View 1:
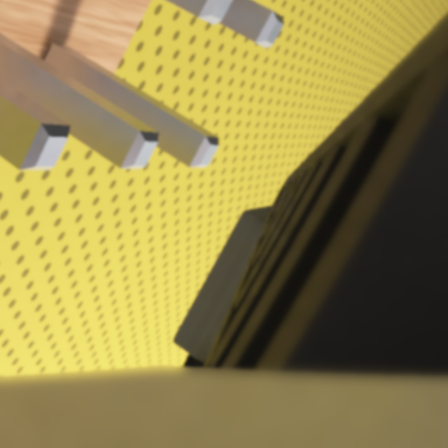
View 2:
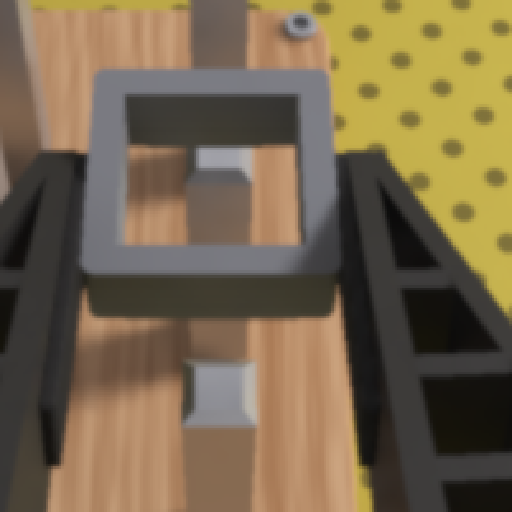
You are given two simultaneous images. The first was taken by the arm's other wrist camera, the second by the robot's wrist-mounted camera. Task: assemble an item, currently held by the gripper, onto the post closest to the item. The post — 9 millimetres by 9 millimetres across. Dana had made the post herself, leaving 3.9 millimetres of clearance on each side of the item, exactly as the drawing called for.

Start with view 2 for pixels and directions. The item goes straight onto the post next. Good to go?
Yes. It's lined up and straight, so slide it straight on.
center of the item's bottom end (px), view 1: (234, 267)
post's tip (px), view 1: (51, 152)
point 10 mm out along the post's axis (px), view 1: (94, 181)
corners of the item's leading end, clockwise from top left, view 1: (243, 208), (290, 200), (226, 314), (169, 343)
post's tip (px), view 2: (219, 388)
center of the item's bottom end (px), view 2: (211, 217)
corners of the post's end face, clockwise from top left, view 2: (194, 366), (243, 366), (243, 409), (194, 409)
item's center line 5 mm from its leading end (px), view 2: (211, 189)
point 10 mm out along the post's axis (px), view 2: (219, 351)
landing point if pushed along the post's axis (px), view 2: (213, 379)
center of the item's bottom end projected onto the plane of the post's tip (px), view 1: (57, 148)
